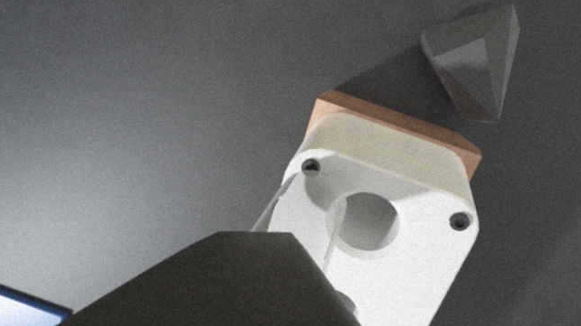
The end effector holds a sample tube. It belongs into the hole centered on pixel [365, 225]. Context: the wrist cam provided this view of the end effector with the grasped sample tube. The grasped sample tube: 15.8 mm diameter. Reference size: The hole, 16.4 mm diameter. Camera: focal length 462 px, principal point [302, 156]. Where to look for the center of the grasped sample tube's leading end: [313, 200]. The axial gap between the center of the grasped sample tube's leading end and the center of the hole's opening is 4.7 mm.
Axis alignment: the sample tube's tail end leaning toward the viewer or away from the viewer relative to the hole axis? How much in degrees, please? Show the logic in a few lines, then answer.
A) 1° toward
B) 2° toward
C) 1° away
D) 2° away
If it were straight, the sample tube would be seen about 30° from end-on
It's seen about 28° from end-on
Its tail end leans 30 - 28 = 2° toward the viewer, so its tip points away from the viewer
Final answer: B
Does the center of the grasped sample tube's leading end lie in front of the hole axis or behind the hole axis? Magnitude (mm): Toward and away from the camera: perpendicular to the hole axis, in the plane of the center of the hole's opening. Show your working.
Tip at [313, 200], hole at [365, 225]
Gap along the axis ≈ 4.7 mm
Pushed straight in, it lands at [316, 191]
Its miss has a component of 18.4 px toward the viewer
Scale that way ≈ 3.63 px/mm
Offset = 18.4 / 3.63 = 5.1 mm
Final answer: in front, 5.1 mm
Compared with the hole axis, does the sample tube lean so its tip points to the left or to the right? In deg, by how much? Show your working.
Tip at [313, 200]
10 mm back along its center line: [303, 220]
If it were straight, that would be at [303, 222]
The difference has a component of 0.8 px to the left
At about 4.74 px/mm, that's 0.8 / 4.74 = 0.2 mm
Its tail end leans asin(0.2 / 10) = 1° that way, so its tip points to the right
Final answer: right, 1°
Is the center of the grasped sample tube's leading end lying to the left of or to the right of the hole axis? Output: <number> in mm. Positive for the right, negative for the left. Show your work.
Tip at [313, 200], hole at [365, 225]
Gap along the axis ≈ 4.7 mm
Pushed straight in, it lands at [316, 191]
Its miss has a component of 56.3 px to the left
Scale that way ≈ 4.19 px/mm
Offset = 56.3 / 4.19 = 13.4 mm
Final answer: -13.4
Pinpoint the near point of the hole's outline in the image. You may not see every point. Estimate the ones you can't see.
[374, 197]
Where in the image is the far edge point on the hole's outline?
[356, 252]
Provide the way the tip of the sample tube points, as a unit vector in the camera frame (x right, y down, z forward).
[0.22, -0.33, 0.92]
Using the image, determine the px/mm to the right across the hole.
4.2
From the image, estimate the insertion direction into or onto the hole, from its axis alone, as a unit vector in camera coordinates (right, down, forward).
[0.22, -0.37, 0.90]
